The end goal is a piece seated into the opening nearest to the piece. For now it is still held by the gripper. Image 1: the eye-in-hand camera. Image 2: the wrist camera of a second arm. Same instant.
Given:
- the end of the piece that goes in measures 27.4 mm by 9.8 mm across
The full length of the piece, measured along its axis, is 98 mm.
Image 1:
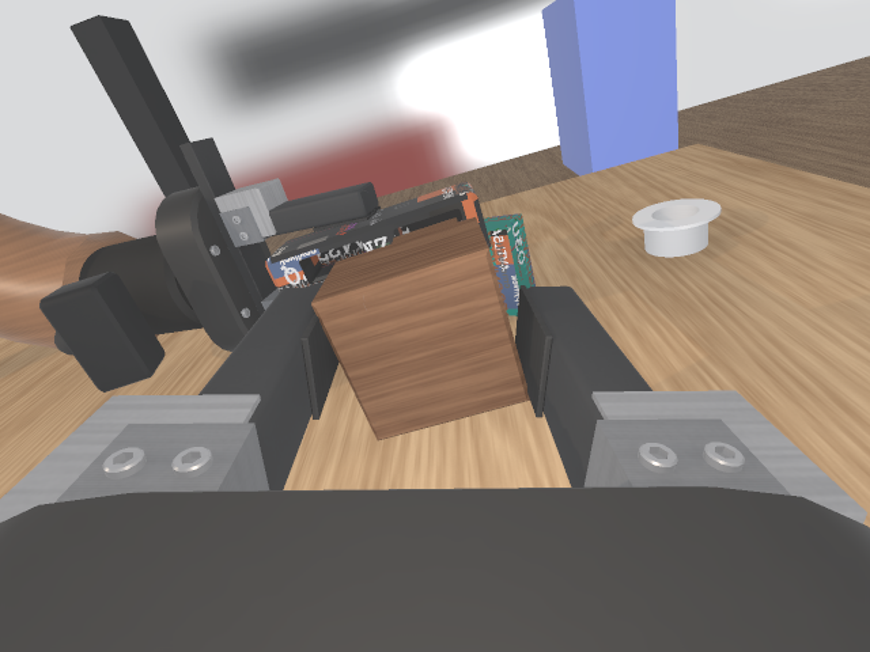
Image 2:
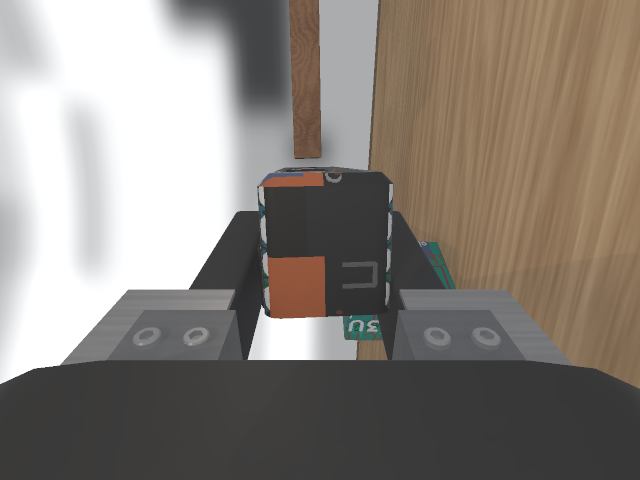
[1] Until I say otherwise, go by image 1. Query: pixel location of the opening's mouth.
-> [430, 232]
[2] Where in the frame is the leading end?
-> [428, 238]
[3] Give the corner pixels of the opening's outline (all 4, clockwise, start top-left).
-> [392, 229], [459, 207], [467, 234], [401, 255]
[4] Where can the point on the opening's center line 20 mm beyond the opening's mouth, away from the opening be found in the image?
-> [430, 245]
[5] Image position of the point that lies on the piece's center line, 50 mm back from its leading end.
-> [427, 280]
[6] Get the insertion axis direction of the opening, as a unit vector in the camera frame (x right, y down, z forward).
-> [-0.01, -0.44, 0.90]
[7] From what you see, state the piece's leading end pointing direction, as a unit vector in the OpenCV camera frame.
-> [-0.01, -0.44, 0.90]
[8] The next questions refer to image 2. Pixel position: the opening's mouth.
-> [303, 167]
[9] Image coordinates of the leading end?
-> [306, 158]
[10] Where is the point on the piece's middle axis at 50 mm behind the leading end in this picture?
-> [303, 16]
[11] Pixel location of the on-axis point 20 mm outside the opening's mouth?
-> [302, 115]
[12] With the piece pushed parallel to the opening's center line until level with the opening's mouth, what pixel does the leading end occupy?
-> [307, 167]
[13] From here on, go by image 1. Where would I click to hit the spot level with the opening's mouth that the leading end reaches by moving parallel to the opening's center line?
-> [428, 236]
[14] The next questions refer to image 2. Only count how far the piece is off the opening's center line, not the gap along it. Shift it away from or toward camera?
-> Away
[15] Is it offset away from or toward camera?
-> Toward
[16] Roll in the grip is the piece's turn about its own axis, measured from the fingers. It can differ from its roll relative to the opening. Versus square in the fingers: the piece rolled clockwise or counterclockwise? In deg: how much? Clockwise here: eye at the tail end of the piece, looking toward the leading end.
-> Counterclockwise, 17.9°
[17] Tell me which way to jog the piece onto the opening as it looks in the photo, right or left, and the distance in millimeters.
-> Left, 1 millimeter
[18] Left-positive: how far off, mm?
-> -1 mm
